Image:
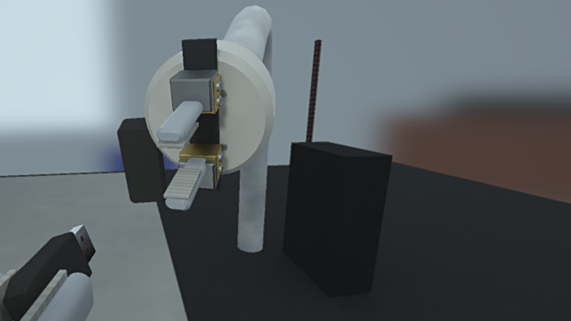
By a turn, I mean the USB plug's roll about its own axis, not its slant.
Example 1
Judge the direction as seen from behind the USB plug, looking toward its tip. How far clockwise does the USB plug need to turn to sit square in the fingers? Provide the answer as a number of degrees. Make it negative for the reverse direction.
19
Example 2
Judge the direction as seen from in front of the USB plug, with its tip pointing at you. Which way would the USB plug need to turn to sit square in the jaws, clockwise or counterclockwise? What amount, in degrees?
19° counterclockwise
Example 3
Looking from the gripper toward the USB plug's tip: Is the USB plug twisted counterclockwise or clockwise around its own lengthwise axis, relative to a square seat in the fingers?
Counterclockwise
